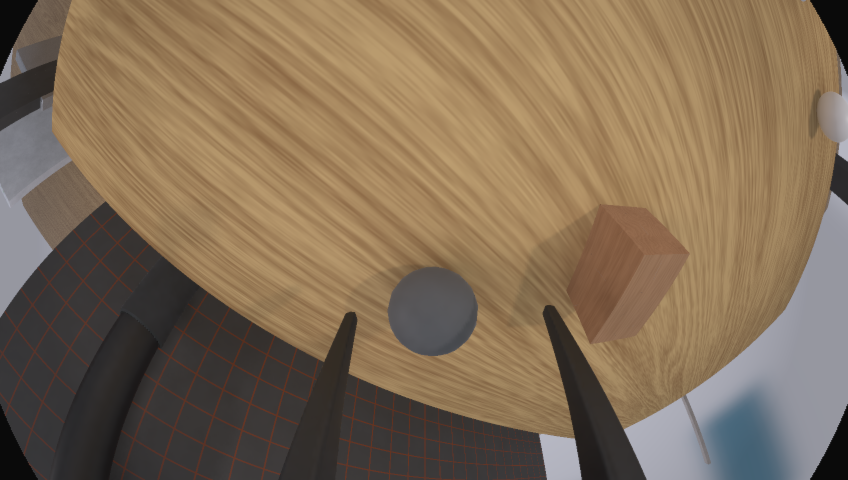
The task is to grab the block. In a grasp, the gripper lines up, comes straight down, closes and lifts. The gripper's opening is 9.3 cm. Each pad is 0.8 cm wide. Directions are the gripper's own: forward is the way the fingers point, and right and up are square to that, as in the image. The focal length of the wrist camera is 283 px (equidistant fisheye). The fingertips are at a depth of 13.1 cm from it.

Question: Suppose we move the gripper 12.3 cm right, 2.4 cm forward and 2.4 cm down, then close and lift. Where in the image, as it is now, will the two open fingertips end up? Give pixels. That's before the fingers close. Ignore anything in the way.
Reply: (564, 301) and (662, 288)

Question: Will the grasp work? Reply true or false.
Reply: true
